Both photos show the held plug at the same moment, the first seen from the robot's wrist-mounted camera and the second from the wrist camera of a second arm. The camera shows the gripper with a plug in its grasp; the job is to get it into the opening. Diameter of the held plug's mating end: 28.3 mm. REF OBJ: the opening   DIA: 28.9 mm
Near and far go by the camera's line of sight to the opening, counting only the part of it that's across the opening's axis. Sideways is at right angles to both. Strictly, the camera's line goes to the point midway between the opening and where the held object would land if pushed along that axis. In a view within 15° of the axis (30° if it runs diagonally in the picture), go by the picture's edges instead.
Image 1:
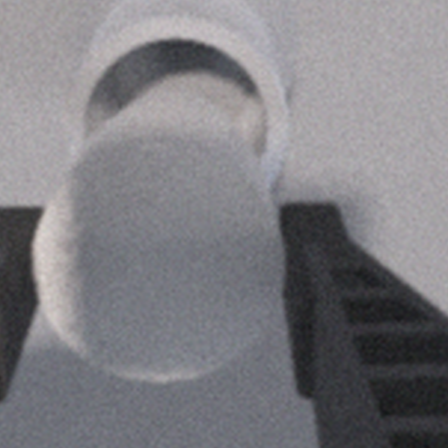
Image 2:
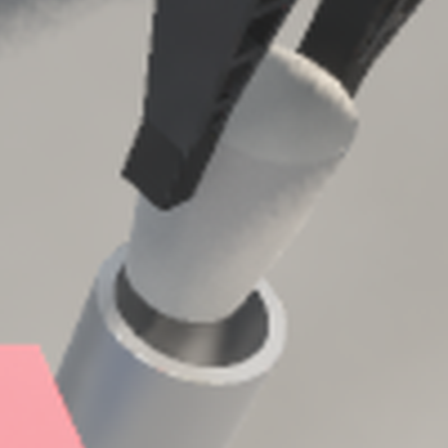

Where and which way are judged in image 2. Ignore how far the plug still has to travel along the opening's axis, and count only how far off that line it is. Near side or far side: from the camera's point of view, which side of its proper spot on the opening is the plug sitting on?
Far side
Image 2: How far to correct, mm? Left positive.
-3.4 mm
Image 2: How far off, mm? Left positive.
3.4 mm
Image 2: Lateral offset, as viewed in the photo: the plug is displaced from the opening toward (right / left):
Left
